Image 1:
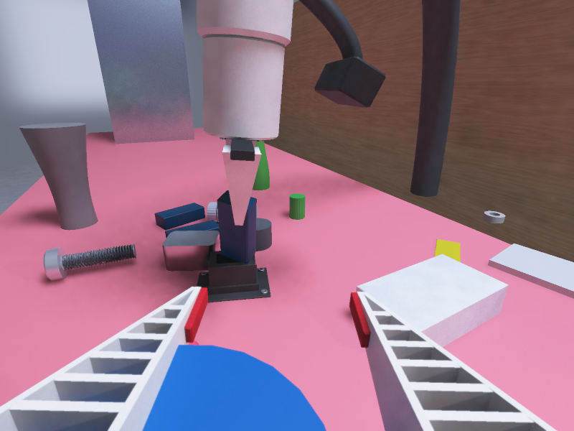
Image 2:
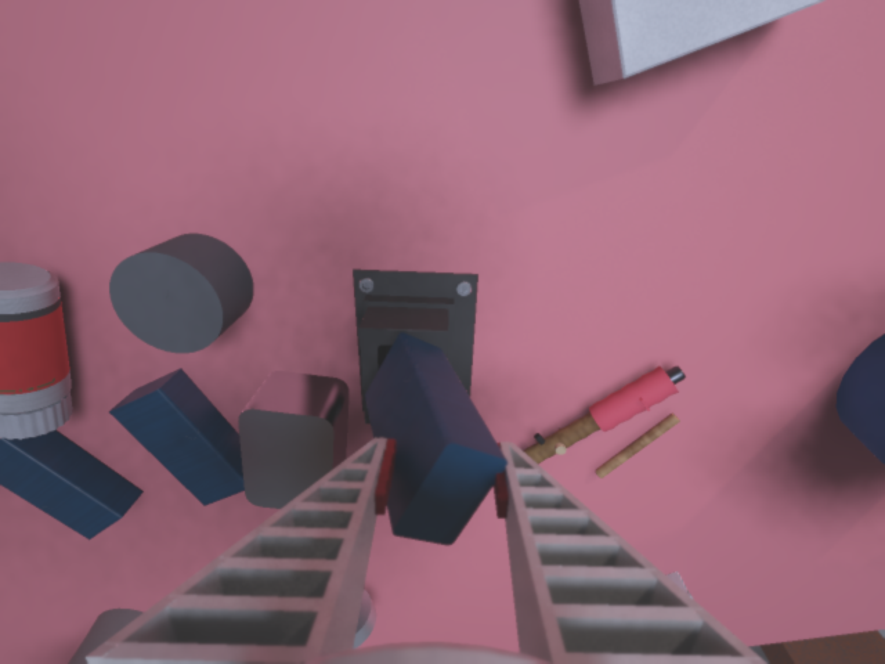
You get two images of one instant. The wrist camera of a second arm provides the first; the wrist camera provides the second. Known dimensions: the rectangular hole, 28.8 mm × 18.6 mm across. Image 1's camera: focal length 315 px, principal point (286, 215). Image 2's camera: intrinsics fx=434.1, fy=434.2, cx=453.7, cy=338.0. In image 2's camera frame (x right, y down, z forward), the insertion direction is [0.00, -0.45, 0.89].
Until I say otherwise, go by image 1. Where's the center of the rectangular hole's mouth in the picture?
(232, 257)
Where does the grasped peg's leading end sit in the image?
(238, 253)
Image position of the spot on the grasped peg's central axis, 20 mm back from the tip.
(237, 236)
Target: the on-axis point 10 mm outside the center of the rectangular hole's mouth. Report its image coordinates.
(231, 247)
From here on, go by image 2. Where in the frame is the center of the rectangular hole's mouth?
(404, 380)
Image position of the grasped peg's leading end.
(403, 373)
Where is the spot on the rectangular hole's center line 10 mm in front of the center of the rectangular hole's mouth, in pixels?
(401, 396)
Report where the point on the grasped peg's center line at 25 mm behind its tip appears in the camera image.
(418, 413)
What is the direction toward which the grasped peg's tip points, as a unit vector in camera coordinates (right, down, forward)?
[-0.28, -0.41, 0.87]
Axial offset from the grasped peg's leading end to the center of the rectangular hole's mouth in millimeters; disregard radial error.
4 mm
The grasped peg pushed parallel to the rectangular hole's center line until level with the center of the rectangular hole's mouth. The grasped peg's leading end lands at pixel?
(405, 367)
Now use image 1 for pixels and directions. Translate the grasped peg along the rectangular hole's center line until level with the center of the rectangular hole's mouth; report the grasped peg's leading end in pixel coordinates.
(238, 257)
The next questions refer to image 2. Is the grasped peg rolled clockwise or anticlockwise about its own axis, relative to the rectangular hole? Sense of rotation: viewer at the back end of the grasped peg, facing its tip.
clockwise
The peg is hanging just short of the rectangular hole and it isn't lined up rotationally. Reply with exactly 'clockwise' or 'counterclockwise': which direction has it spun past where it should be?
clockwise
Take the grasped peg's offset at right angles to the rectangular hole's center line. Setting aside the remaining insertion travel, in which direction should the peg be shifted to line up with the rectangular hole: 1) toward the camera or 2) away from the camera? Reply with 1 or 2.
2
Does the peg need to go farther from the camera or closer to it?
Farther from the camera, by 6 mm.
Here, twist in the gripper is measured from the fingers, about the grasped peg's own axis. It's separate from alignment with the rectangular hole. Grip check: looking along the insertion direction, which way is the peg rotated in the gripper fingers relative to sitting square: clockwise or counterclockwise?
Clockwise
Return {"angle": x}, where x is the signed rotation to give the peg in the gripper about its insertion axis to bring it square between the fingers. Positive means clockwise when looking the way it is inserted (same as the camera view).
{"angle": -28.9}
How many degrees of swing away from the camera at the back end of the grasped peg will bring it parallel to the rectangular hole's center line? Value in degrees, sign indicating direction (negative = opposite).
5.1
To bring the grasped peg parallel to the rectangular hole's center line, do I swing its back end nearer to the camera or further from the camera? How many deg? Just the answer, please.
5.1 degrees further
